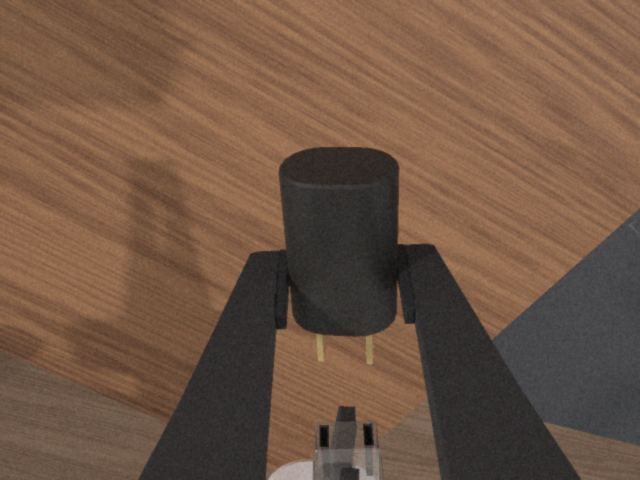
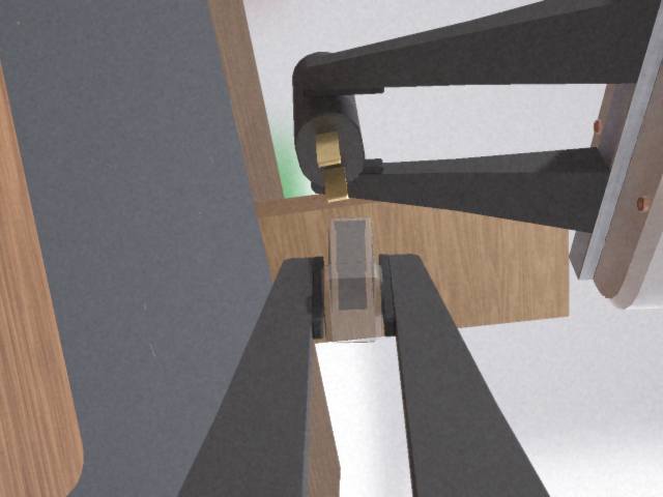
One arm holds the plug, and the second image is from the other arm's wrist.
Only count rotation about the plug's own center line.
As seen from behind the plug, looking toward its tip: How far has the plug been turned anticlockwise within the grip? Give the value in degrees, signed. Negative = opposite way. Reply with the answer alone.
-7.7
